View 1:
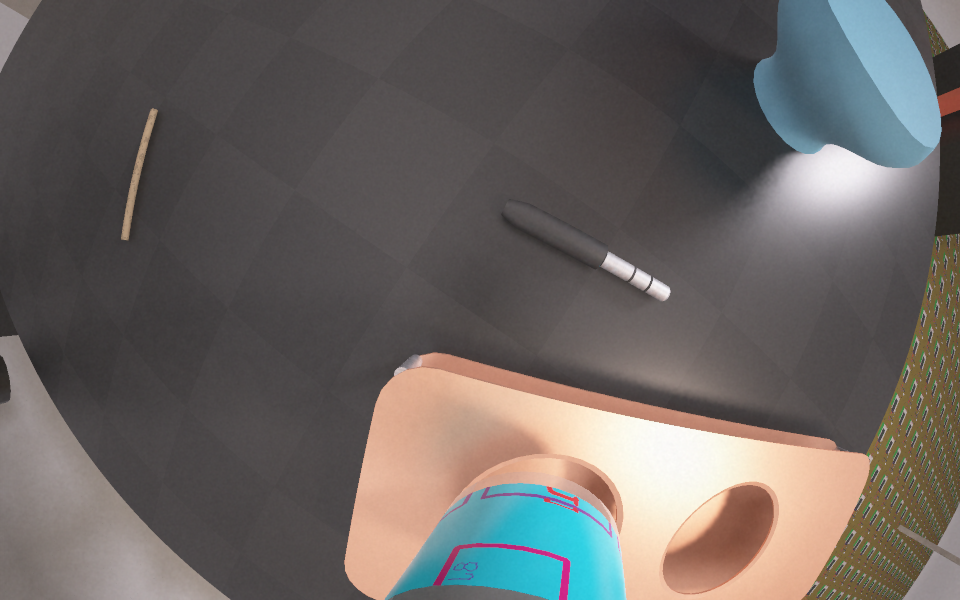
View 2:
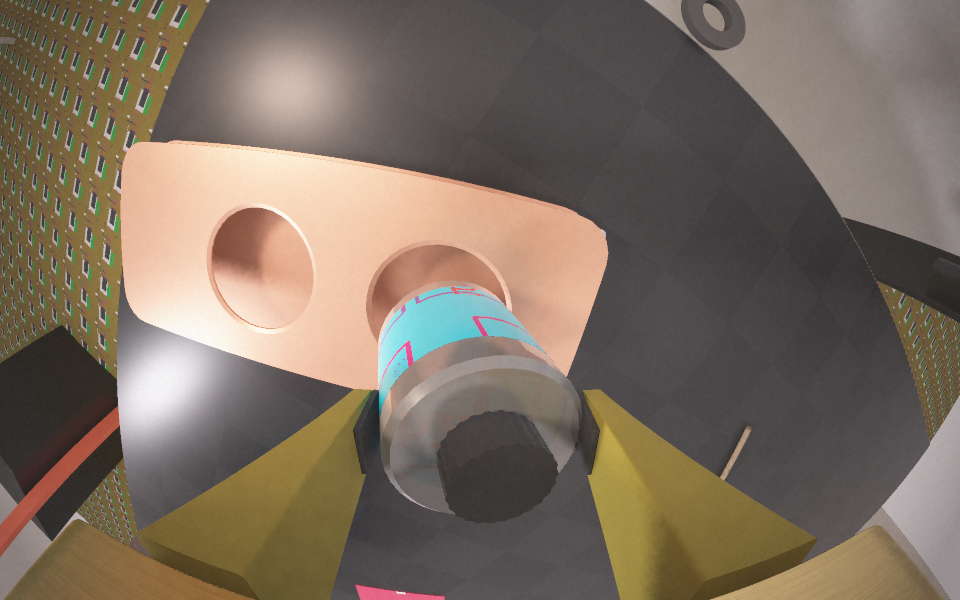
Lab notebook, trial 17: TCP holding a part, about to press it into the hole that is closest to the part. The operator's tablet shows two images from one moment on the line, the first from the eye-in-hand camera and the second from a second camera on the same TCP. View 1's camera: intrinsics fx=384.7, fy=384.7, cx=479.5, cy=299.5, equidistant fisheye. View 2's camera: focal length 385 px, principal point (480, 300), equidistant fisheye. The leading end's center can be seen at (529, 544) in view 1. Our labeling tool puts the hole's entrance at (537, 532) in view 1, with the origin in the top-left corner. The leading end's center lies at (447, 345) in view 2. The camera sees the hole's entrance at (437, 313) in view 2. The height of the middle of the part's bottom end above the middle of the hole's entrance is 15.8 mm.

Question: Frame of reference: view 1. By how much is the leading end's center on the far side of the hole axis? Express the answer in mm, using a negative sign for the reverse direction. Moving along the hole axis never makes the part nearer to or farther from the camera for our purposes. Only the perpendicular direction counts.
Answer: -8
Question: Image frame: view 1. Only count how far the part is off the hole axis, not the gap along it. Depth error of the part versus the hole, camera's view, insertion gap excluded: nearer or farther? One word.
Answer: nearer
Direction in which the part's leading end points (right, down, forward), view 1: [0.24, -0.01, 0.97]
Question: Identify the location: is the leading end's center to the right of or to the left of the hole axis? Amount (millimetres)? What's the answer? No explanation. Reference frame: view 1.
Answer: 3 mm left
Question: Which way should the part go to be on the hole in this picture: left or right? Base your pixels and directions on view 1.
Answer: right
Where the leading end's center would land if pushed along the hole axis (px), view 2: (450, 328)
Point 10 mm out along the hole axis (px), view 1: (541, 549)
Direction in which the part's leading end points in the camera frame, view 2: [-0.24, -0.33, 0.91]
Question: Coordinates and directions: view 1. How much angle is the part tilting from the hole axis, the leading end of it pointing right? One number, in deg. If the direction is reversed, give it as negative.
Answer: 14
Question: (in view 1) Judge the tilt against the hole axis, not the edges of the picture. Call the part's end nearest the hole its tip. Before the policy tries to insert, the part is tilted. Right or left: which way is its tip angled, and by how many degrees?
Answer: Right, 14 degrees
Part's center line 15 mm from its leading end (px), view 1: (520, 576)
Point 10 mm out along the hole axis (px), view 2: (434, 323)
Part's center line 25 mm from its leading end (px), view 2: (461, 380)
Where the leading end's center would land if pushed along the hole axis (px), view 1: (523, 516)
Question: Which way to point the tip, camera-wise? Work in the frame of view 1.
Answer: Toward the camera.
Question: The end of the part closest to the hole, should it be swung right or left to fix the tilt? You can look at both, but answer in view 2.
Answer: It should be swung right.
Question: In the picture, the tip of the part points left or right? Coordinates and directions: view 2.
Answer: left
